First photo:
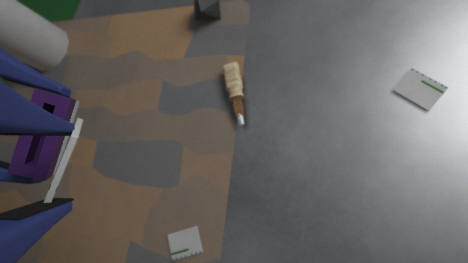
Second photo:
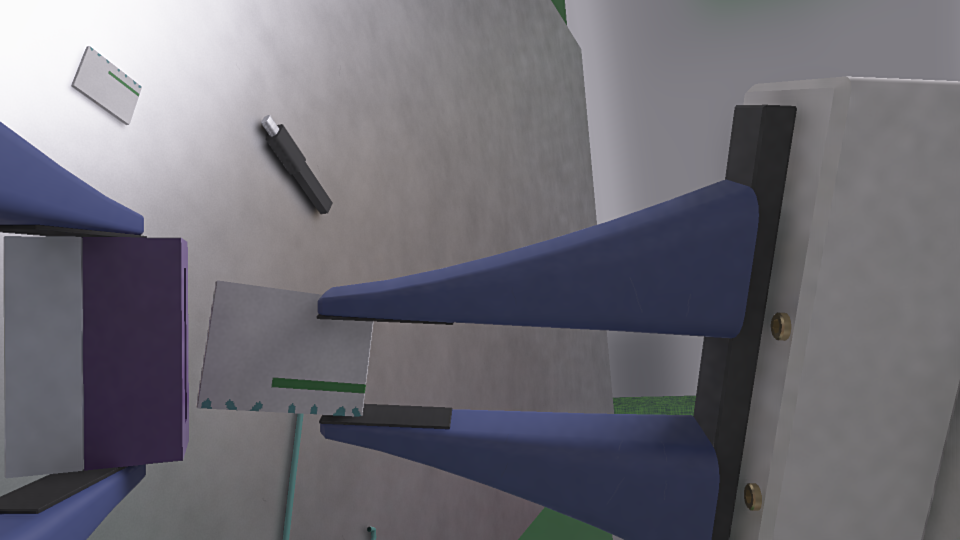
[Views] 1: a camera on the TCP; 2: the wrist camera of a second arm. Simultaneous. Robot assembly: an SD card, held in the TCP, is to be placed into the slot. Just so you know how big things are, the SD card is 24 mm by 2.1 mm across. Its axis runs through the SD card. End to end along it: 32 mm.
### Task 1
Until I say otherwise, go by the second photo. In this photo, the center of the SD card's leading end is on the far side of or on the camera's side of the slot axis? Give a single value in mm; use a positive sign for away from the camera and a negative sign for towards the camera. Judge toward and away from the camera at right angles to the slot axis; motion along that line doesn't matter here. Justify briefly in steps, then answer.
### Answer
The second photo: leading end at [206, 343], slot at [185, 344]
The first photo: leading end at [69, 145], slot at [40, 134]
Let g be the gap along the axis, d the offset away from the second photo's camera, and s the offset downward in the second photo
s ≈ -0.1 mm
In the second photo it looks 3.6 mm out along the axis: 1.0 g + 0.07 d = 3.6
In the first photo it looks -9.4 mm out along the axis: 0.23 g - 0.83 d + 0.51 s = -9.4
Solving: g = 2.8 mm, d = 12.0 mm
Final answer: +12.0
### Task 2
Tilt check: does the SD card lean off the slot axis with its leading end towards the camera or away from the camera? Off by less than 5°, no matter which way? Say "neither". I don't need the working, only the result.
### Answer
Towards
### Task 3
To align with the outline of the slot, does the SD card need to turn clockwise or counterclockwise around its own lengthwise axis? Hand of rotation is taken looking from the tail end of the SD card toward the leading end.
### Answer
Counterclockwise
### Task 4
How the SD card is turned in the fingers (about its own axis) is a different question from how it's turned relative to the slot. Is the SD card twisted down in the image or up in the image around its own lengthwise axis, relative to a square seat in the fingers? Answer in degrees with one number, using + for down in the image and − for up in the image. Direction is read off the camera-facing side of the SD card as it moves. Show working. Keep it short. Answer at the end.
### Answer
Across its leading end, its midline runs from [195, 407] to [215, 280]
Square in the fingers, that would run from [194, 402] to [217, 282]
So it's rolled about 19° up in the image
Final answer: -19
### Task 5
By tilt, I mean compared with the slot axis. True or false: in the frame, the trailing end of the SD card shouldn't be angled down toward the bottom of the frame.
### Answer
True
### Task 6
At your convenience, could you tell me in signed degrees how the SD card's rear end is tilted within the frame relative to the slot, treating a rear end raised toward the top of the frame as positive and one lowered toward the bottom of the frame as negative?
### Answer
-8°
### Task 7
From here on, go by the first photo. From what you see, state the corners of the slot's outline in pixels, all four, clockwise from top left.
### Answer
[44, 102], [55, 105], [35, 166], [24, 164]
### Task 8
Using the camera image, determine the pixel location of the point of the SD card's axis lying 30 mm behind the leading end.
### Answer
[61, 168]
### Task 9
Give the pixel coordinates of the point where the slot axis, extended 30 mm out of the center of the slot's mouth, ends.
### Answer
[15, 138]
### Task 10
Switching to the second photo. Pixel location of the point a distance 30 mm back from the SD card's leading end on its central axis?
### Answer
[358, 357]
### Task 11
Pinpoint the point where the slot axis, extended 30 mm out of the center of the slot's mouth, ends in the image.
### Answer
[361, 337]
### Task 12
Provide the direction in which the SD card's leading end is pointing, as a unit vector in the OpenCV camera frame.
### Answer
[-0.88, -0.15, -0.45]
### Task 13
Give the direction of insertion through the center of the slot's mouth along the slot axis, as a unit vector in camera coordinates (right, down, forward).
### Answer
[-0.94, 0.01, -0.35]
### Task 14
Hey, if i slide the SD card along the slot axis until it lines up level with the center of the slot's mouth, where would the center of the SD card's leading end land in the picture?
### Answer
[190, 343]
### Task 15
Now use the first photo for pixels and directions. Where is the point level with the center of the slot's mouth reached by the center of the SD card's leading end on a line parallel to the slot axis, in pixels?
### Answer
[70, 144]
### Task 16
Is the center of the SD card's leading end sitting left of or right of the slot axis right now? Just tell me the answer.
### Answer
Right
